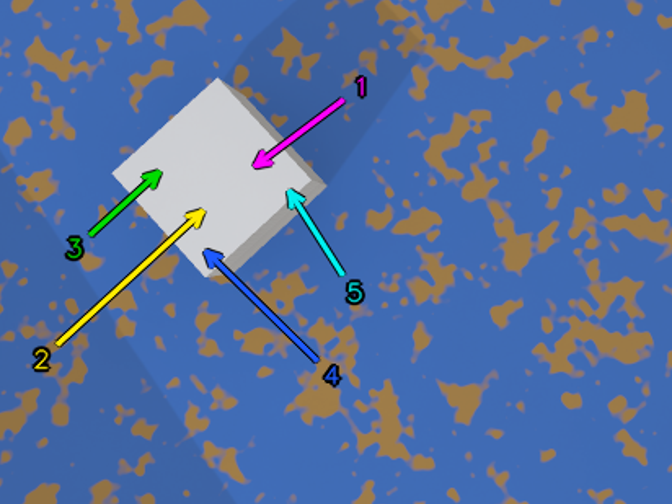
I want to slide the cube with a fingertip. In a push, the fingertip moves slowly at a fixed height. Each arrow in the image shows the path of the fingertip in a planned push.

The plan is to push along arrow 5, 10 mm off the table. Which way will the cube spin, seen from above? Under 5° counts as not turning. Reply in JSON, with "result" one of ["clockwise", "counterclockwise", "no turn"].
{"result": "counterclockwise"}
